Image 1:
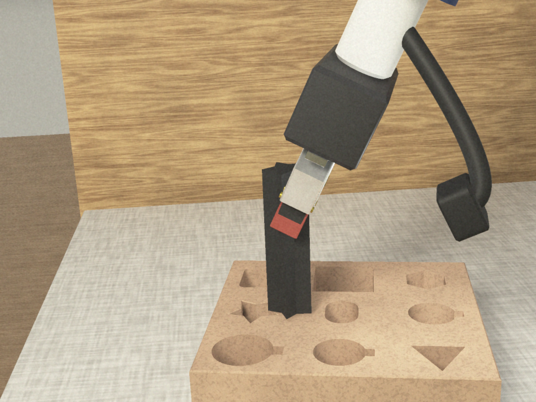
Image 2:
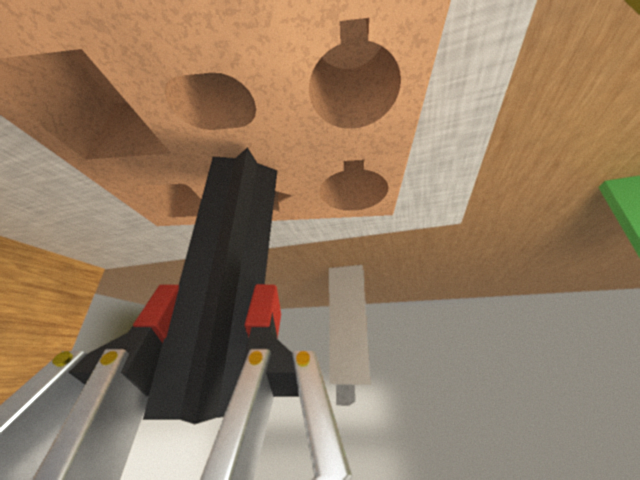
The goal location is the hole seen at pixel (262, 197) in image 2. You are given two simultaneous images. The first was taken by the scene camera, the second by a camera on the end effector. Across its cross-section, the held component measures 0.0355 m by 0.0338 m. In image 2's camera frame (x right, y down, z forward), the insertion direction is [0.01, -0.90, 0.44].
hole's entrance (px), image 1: [254, 310]
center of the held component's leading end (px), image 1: [291, 308]
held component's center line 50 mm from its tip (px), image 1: [289, 251]
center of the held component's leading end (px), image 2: [245, 170]
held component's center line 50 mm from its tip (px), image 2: [231, 248]
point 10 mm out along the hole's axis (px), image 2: [260, 209]
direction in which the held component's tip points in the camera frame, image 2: [0.01, -0.90, 0.45]
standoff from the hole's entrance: 2.1 mm
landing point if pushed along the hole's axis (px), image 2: [246, 167]
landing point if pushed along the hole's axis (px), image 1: [291, 311]

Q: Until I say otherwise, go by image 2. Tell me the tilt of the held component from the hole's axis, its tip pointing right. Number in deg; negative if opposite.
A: 0

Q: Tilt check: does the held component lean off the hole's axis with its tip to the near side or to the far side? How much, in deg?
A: 0°

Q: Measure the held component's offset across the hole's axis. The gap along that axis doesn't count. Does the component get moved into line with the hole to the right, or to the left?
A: right

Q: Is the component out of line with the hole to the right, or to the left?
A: left

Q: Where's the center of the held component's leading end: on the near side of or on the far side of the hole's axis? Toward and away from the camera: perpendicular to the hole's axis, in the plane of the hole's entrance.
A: near side

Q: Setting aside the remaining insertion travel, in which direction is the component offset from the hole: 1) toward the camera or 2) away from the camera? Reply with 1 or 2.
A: 1

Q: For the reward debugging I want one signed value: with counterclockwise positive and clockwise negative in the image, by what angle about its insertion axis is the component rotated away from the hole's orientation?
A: -6°

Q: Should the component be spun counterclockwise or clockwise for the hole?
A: Counterclockwise

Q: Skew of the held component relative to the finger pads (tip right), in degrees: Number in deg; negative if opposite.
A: 0

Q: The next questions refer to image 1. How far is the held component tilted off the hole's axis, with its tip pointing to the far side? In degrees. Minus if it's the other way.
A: 0

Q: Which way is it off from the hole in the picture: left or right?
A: Right

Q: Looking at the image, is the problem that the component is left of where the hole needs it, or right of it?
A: It's right of it.
